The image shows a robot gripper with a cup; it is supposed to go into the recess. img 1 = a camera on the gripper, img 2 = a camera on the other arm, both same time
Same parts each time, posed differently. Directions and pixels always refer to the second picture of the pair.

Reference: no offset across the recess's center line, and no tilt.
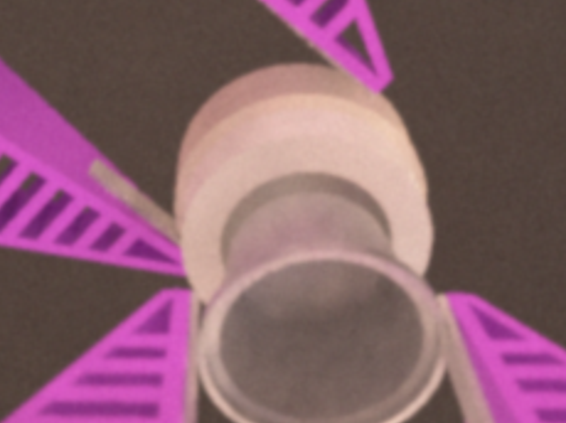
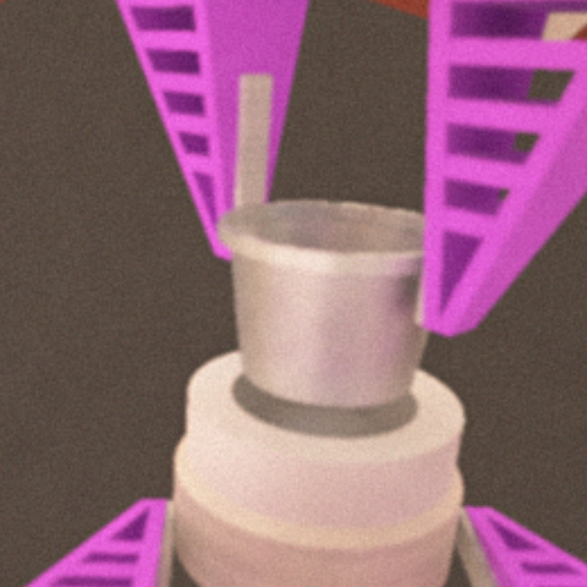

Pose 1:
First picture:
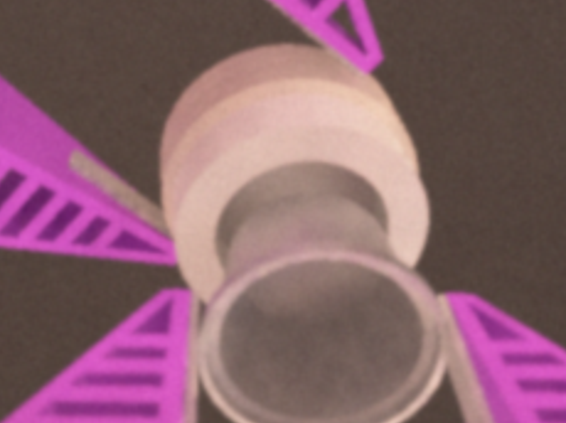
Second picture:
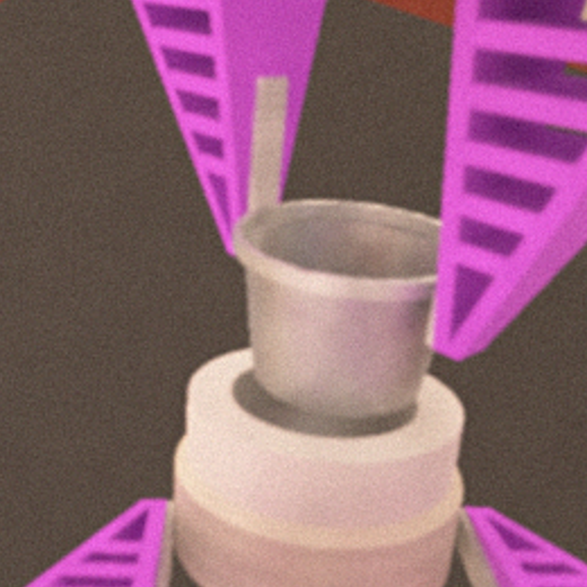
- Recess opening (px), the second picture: (323, 394)

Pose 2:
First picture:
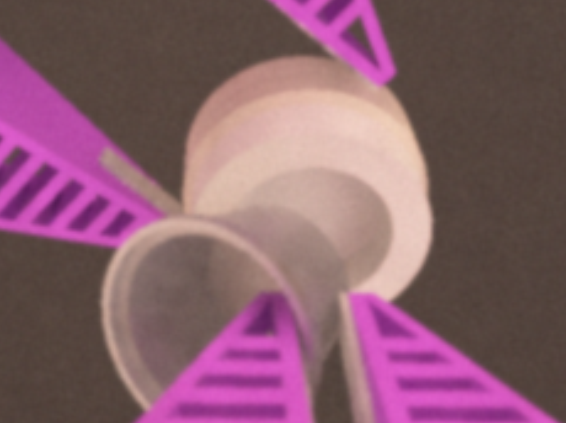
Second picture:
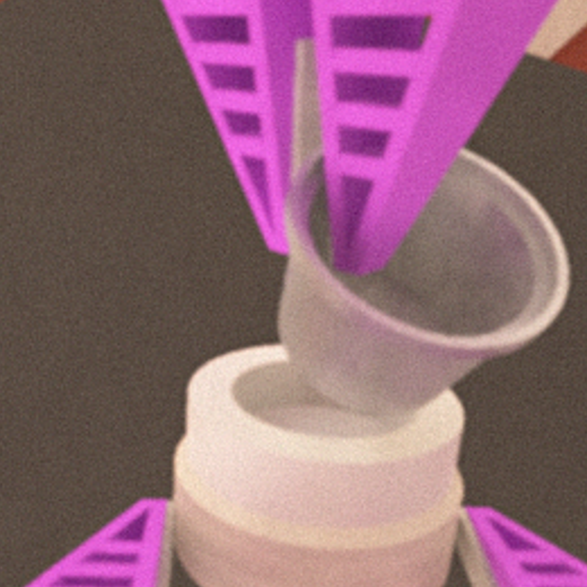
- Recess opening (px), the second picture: (323, 394)

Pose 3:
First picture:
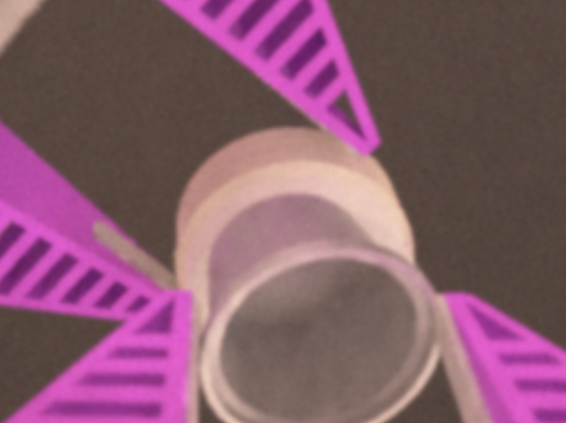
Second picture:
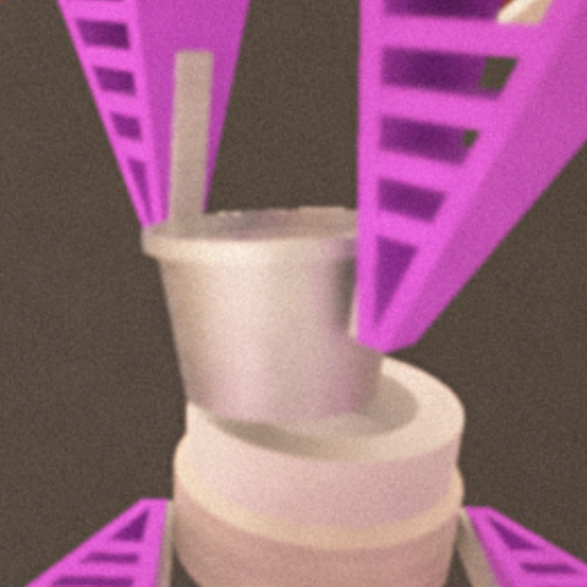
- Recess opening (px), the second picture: (323, 394)

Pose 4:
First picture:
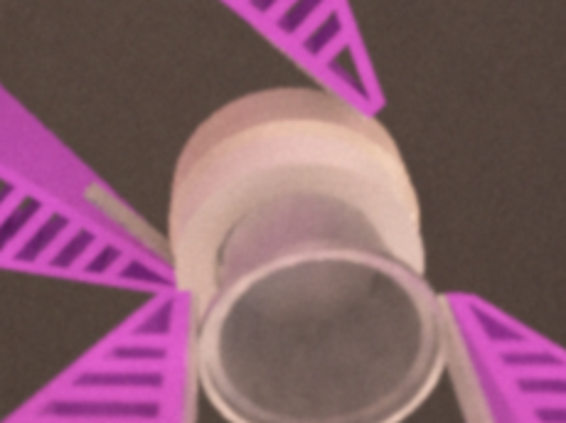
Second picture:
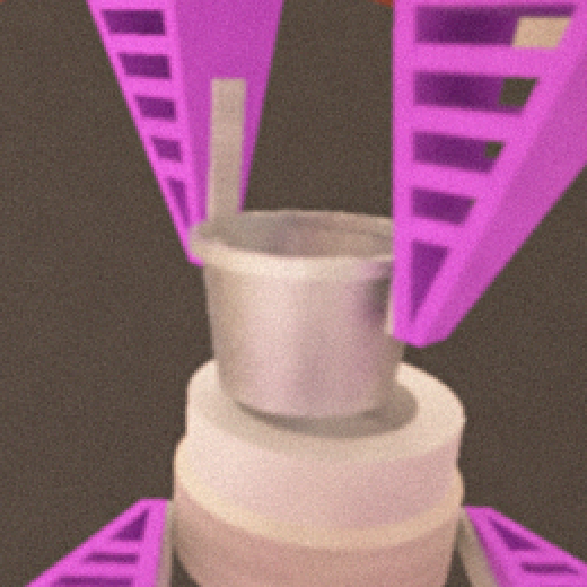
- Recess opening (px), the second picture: (323, 394)
